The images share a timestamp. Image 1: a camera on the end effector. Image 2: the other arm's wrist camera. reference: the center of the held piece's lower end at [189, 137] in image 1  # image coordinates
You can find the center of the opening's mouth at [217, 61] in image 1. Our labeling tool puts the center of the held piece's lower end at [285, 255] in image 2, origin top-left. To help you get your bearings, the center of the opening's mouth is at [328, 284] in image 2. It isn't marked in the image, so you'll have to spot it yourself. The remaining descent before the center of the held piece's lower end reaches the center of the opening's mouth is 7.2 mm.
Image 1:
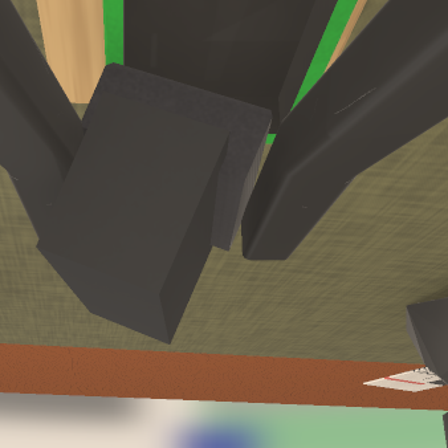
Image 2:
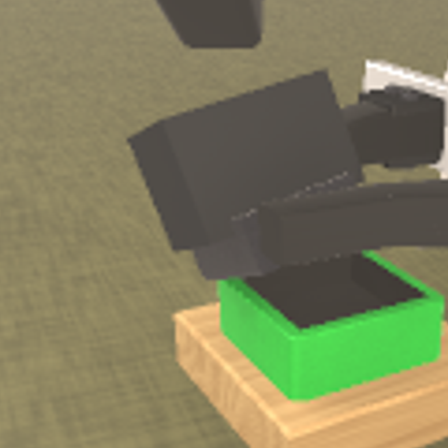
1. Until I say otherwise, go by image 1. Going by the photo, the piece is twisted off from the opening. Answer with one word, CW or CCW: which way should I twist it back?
CW
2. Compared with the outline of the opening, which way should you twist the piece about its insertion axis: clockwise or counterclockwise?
Twist it clockwise.
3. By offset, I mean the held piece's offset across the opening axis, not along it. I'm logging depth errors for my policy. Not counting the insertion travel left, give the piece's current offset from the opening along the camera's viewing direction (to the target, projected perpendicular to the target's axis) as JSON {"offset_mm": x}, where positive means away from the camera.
{"offset_mm": 7.8}
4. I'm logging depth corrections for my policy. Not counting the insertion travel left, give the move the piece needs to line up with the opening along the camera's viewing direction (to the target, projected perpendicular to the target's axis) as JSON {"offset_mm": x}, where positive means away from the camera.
{"offset_mm": -7.8}
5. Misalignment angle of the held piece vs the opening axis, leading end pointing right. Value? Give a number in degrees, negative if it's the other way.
24
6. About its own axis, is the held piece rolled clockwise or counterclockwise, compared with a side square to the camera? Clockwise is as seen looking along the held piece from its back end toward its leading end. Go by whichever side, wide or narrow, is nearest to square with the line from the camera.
counterclockwise
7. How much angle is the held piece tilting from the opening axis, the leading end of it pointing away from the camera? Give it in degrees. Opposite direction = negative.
-7
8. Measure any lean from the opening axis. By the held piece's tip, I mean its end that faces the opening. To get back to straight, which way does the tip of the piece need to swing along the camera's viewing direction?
Away from the camera
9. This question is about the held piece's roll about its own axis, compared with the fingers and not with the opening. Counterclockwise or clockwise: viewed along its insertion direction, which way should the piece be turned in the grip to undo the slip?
It should be turned clockwise in the grip.
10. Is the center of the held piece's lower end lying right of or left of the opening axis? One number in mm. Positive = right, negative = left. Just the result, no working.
-4.9
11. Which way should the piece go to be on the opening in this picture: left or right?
right
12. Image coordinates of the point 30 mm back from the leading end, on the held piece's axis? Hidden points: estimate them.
[123, 290]
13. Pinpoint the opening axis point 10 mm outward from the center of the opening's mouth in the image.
[218, 112]
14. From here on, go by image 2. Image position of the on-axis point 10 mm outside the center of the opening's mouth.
[329, 240]
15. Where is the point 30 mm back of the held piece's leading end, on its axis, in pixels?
[233, 117]
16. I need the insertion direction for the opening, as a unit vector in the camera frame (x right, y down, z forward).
[-0.03, 0.90, 0.44]
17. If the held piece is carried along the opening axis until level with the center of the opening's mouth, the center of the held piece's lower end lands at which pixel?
[286, 286]
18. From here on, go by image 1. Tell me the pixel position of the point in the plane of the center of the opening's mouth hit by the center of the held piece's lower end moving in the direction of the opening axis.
[189, 104]
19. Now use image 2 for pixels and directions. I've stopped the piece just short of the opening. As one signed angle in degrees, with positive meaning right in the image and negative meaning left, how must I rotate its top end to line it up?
20°
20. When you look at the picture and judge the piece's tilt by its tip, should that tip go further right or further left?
The tip should go further left.
